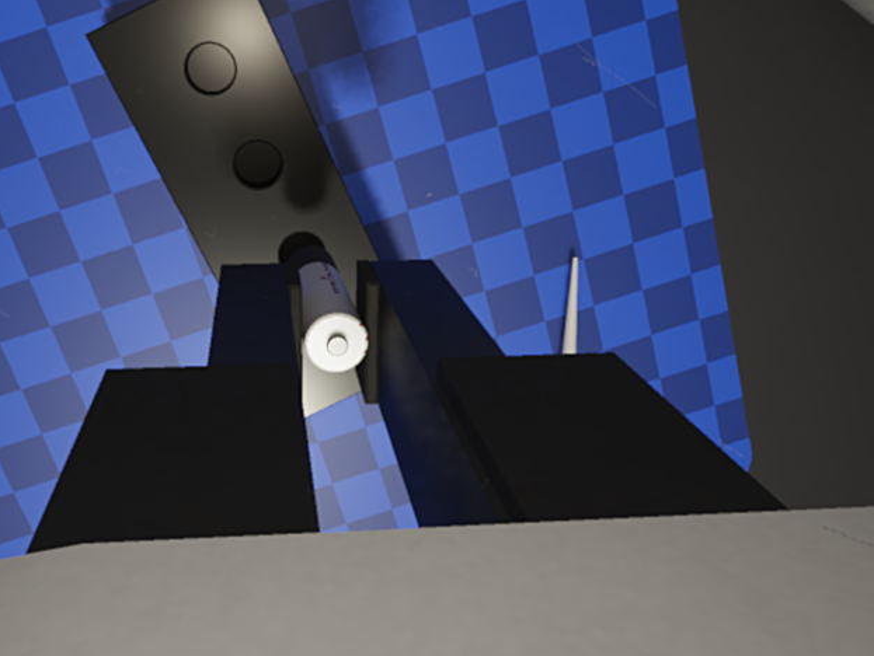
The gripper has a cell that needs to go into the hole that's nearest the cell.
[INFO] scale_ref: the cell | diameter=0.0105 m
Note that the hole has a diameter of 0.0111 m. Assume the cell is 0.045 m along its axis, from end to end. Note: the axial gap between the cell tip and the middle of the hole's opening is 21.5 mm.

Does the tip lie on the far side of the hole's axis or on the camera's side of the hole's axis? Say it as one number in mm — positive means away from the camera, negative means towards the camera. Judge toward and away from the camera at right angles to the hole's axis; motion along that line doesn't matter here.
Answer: -3

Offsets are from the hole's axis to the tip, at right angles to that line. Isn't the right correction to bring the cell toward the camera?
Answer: No

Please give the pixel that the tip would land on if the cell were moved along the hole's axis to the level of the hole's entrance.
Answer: (303, 243)

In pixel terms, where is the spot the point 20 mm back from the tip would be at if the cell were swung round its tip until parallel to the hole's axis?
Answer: (318, 297)

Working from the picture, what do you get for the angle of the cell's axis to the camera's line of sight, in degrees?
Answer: 17

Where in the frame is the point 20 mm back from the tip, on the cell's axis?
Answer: (320, 297)

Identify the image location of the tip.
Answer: (310, 268)

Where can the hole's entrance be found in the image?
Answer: (302, 254)

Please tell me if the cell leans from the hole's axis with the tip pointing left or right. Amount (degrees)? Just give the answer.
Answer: 1 deg left

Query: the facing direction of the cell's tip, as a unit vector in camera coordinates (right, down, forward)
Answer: [-0.10, -0.28, 0.96]
